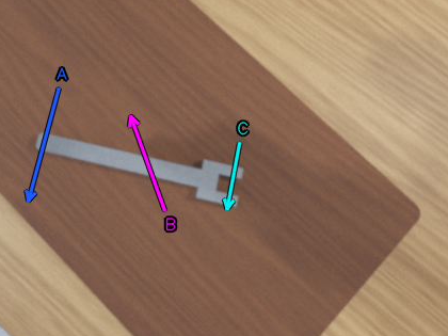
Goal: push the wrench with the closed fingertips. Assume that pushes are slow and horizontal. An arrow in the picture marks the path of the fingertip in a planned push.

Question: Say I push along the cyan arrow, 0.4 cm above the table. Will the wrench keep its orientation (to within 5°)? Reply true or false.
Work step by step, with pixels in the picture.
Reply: The push goes from [239, 143] to [227, 208].
In the picture, it goes mostly down.
The center of mass is at [146, 166].
The push's line passes right of the center of mass.
Pushing down, right of the center of mass, turns it clockwise.
Answer: false
